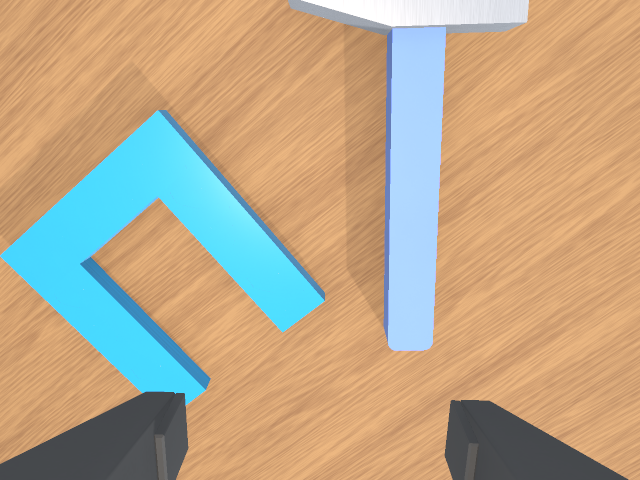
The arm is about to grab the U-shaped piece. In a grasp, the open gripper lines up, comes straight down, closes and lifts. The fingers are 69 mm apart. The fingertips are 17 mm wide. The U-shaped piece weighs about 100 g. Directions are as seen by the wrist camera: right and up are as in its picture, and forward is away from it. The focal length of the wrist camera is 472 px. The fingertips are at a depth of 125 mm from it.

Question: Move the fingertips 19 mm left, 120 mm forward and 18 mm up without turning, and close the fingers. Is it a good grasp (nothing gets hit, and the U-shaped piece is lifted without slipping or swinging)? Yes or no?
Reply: No
